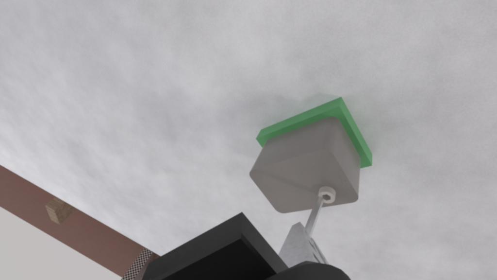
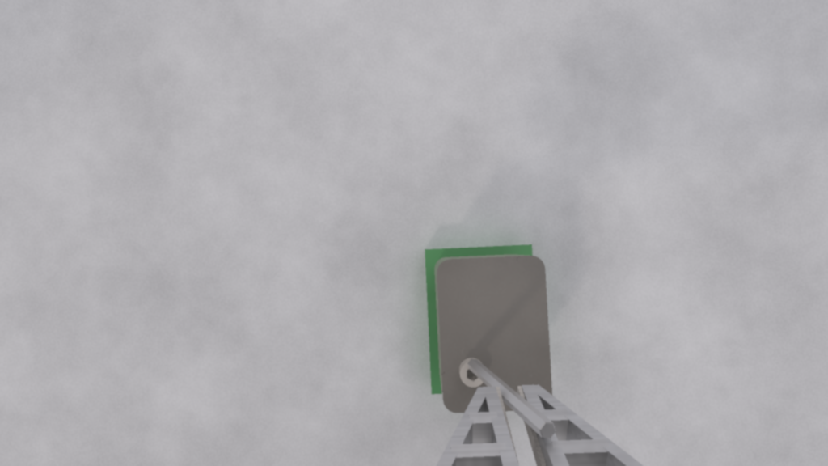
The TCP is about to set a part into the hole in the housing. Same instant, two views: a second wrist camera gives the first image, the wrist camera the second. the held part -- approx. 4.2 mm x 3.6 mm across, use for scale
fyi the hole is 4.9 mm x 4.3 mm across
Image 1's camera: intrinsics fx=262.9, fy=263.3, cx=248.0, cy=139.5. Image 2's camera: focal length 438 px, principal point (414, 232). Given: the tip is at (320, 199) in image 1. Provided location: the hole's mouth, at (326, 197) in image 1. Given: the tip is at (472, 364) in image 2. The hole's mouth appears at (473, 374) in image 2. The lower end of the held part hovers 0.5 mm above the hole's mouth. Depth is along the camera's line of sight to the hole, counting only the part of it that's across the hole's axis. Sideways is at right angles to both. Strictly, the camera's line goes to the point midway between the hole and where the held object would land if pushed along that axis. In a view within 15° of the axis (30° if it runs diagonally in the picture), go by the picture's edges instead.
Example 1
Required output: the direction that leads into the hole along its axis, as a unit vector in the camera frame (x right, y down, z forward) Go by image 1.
[0.35, -0.57, 0.74]
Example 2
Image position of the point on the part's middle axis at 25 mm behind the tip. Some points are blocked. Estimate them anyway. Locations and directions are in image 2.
(499, 387)
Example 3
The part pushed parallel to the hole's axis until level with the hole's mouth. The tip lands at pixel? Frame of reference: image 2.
(472, 363)
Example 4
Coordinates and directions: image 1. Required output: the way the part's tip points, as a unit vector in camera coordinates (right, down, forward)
[0.44, -0.40, 0.81]
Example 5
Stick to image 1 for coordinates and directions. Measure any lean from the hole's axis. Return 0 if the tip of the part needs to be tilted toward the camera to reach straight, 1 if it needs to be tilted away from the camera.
0
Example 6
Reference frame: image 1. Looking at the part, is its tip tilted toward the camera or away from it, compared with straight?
away
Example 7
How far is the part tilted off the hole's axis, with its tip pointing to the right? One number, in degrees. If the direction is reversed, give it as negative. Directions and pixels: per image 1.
+5
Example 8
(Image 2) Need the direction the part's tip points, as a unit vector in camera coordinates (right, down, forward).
[-0.18, 0.02, 0.98]
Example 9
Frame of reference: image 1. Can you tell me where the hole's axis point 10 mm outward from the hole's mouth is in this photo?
(323, 211)
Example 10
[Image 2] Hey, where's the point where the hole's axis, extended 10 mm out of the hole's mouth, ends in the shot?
(476, 382)
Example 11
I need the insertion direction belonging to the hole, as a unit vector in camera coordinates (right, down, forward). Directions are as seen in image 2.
[0.02, 0.03, 1.00]
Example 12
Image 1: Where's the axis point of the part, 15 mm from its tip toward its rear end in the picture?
(313, 216)
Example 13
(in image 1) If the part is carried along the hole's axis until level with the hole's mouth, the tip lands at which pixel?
(320, 198)
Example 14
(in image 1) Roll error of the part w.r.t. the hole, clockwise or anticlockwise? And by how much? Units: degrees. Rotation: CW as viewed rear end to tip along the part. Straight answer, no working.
anticlockwise, 16 deg
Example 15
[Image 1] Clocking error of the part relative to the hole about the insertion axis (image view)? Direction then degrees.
CCW 16 deg
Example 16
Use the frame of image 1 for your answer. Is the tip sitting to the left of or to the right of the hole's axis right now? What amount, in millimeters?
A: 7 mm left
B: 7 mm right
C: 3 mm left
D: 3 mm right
C
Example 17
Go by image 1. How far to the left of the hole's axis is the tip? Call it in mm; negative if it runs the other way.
+3
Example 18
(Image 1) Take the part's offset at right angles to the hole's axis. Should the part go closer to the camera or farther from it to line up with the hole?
Closer
